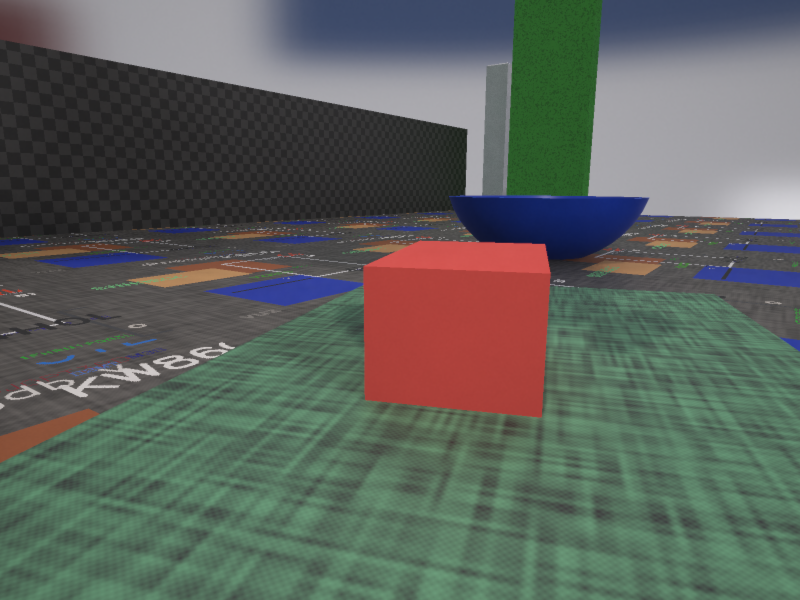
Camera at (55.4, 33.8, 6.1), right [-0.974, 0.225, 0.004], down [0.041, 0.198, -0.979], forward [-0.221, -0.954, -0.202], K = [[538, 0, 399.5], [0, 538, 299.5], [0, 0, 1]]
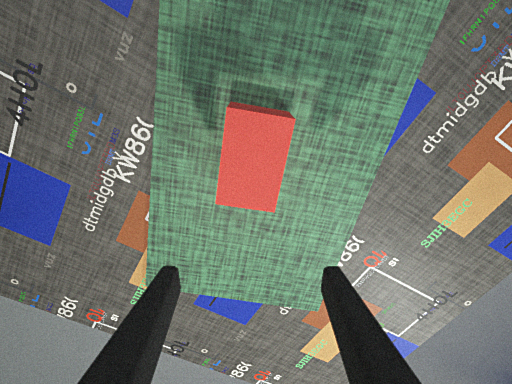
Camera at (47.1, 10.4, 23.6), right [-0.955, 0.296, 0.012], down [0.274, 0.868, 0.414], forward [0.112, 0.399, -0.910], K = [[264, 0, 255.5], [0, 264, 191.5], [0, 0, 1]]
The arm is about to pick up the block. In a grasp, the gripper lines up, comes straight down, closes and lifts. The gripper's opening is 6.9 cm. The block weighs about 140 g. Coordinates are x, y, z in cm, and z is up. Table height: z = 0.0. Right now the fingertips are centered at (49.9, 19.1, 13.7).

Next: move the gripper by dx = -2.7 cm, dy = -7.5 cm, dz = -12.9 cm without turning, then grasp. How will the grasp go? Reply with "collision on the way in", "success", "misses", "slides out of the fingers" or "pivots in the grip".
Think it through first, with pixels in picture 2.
Open fingertips: (212, 86) and (298, 87)
Their height above the table: 0.8 cm
Way in: clear.
Between the pads: nothing. They close 0.3 cm to the side of it.
Answer: misses

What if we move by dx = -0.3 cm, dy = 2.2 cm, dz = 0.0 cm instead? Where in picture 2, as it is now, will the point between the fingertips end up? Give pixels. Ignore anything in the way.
(270, 307)

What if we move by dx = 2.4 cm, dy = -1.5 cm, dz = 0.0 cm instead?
(192, 266)
